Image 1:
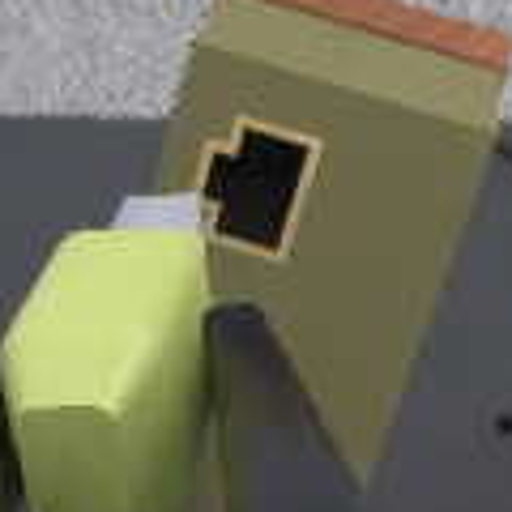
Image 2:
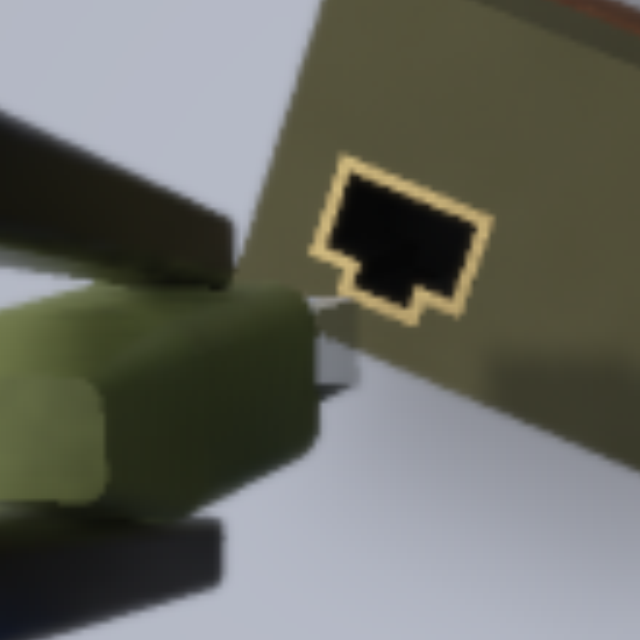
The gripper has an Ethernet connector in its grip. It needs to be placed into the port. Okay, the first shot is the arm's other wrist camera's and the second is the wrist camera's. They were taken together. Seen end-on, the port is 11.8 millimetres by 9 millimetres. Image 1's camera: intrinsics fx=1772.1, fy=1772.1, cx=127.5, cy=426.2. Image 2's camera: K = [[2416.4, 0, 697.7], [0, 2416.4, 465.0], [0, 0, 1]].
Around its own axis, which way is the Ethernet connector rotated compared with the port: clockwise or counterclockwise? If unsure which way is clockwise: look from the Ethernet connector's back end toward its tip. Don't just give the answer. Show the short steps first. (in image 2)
Across its tip, its midline runs from (284, 279) to (289, 395)
Matched to the port, that would run from (304, 284) to (269, 390)
So it's rolled about 21° counterclockwise
So: Counterclockwise
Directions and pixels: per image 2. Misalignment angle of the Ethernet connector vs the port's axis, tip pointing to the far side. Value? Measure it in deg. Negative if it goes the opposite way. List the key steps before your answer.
If it were straight, the Ethernet connector would be seen about 24° from end-on
It's seen about 24° from end-on
Its back end leans 24 - 24 = 0°
So: 0
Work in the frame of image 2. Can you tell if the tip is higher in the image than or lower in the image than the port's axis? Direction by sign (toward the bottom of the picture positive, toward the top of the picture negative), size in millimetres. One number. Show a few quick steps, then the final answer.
Tip at (287, 337), port at (401, 236)
Gap along the axis ≈ 20.5 mm
Pushed straight in, it lands at (383, 301)
Its miss has a component of 55.5 px toward the bottom of the picture
Scale that way ≈ 12.11 px/mm
Offset = 55.5 / 12.11 = 4.6 mm
So: 4.6
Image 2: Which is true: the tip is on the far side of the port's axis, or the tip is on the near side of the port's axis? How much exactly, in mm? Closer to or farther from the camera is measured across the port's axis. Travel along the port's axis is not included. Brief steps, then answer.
Image 2: tip at (287, 337), port at (401, 236)
Image 1: tip at (170, 254), port at (261, 190)
Let g be the gap along the axis, d the offset away from image 2's camera, and s the offset downward in image 2
s ≈ 4.6 mm
In image 2 it looks 10.5 mm out along the axis: 0.36 g + 0.93 d - 0.03 s = 10.5
In image 1 it looks 8.2 mm out along the axis: 0.37 g - 0.68 d + 0.63 s = 8.2
Solving: g = 20.7 mm, d = 3.4 mm
So: Far side, 3.4 mm
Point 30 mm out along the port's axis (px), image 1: (216, 313)
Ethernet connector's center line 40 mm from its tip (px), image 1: (73, 470)
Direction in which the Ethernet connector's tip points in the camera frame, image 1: [0.19, -0.47, 0.86]
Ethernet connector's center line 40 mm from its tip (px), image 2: (25, 437)
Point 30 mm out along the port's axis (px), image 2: (255, 282)
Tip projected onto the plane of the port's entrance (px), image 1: (205, 176)
